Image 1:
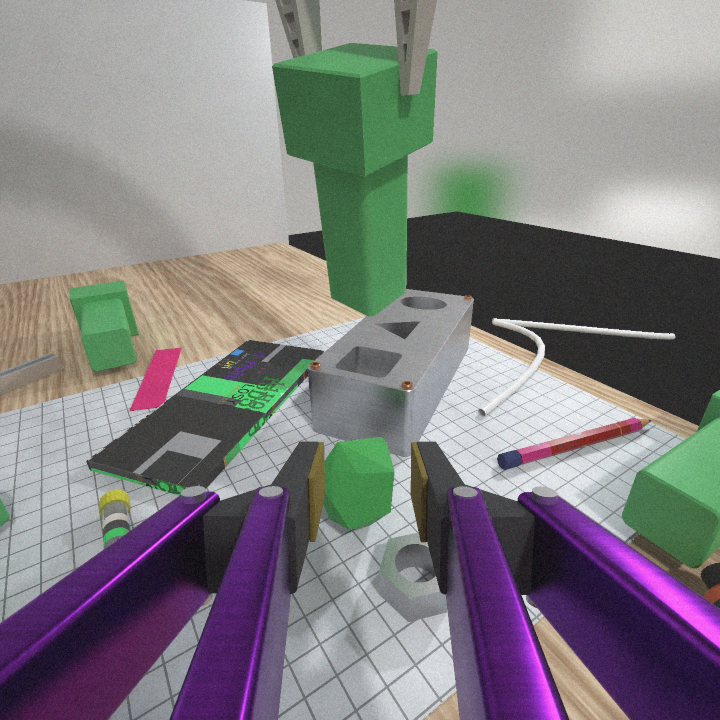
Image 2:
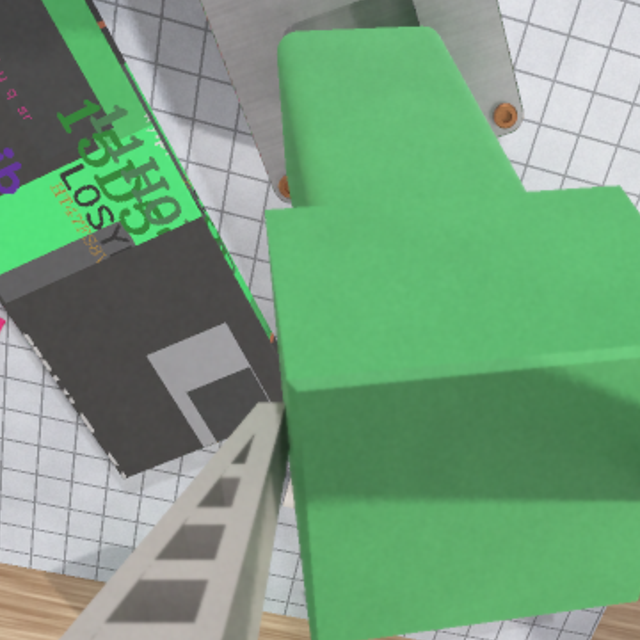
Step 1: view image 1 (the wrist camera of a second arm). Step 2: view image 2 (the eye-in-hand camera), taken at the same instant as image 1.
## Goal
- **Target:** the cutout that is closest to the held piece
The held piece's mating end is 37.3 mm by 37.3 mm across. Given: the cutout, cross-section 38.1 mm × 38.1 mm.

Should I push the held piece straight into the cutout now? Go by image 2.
No. Swing the held piece's tail end 9 degrees left and 14 degrees up in the image, pivoting on its tip. Roll it 17 degrees counterclockwise, as seen from its tail end. Then guide it straight in.
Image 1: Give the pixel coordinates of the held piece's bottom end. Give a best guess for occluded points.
(368, 294)
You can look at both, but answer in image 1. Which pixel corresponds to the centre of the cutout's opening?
(369, 360)
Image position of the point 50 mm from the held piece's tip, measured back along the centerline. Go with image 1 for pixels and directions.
(364, 222)
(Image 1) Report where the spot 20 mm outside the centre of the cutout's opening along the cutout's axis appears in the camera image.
(369, 334)
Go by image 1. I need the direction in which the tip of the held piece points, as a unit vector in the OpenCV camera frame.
[0.06, 0.72, 0.70]
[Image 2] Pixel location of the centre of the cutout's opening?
(364, 77)
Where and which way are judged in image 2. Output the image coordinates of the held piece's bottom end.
(360, 109)
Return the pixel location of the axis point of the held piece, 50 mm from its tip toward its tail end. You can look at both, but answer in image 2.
(397, 217)
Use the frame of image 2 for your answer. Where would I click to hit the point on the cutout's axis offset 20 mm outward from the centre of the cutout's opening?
(362, 89)
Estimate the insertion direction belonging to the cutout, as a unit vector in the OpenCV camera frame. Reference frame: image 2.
[-0.02, -0.50, 0.86]
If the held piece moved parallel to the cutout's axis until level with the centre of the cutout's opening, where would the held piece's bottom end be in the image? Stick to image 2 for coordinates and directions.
(364, 78)
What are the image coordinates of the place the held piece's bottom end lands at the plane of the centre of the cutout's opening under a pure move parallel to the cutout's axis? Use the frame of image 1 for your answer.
(369, 360)
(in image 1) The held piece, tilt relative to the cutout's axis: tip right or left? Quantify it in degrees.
right, 2 degrees
